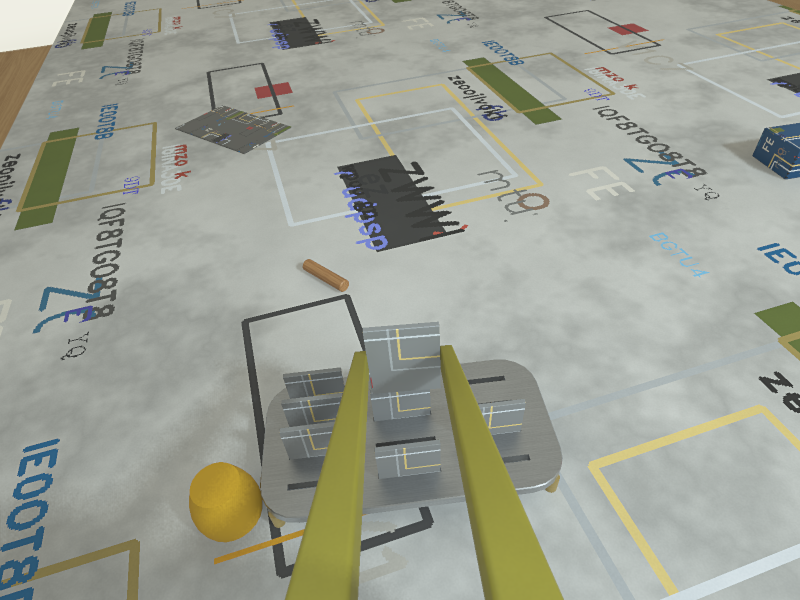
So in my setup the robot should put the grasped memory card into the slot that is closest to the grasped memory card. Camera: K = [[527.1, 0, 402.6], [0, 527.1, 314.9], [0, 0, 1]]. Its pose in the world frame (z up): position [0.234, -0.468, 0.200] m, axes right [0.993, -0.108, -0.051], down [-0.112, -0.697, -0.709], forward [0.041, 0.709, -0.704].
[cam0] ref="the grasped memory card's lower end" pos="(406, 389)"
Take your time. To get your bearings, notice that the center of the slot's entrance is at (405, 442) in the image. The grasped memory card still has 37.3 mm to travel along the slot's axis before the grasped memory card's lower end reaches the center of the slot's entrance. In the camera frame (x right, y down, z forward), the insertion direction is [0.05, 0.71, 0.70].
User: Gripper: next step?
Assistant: Twist the grasped memory card 3° counterclockwise, as seen from its top. Shift the grasped memory card 0.002 m left and 0.001 m to the far side. Then guide it straight in.
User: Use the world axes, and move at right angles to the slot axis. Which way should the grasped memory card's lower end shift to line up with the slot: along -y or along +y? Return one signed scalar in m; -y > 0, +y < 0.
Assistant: -0.002
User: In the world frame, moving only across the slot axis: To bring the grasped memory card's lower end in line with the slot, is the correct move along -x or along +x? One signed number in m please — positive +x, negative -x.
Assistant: -0.002
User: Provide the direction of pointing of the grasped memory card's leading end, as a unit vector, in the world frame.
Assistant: [0.01, 0.00, -1.00]
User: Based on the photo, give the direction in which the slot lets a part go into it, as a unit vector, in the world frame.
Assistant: [0.00, 0.00, -1.00]
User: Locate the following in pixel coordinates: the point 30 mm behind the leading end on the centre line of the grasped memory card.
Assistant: (401, 331)
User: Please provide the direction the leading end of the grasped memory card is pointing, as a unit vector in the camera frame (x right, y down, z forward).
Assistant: [0.06, 0.71, 0.70]
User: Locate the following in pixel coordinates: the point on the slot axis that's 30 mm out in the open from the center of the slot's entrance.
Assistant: (401, 398)
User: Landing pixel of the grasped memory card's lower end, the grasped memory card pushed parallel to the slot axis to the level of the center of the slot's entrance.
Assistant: (411, 445)
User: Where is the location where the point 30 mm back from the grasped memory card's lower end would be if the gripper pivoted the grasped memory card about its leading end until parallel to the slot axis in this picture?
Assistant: (402, 330)
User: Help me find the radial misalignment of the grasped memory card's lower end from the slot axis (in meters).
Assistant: 0.002 m
